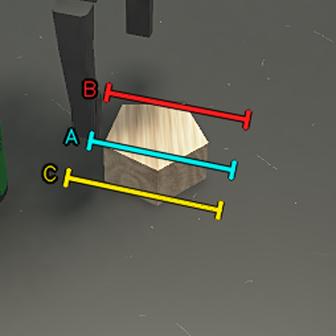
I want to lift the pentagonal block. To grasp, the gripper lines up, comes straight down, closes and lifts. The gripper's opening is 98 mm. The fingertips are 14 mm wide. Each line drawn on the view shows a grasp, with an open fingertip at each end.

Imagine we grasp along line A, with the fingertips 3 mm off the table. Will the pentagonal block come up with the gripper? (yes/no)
yes
